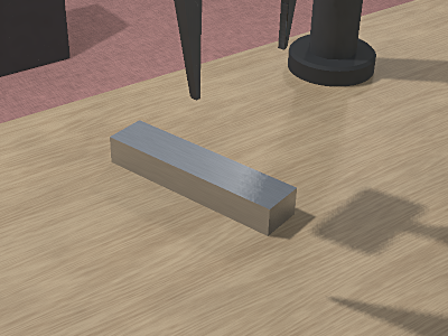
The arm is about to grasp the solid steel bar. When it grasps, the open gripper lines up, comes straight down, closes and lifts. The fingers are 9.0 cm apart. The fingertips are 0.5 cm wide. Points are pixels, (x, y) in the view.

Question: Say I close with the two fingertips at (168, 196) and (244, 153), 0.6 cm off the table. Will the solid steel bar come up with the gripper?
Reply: Yes.
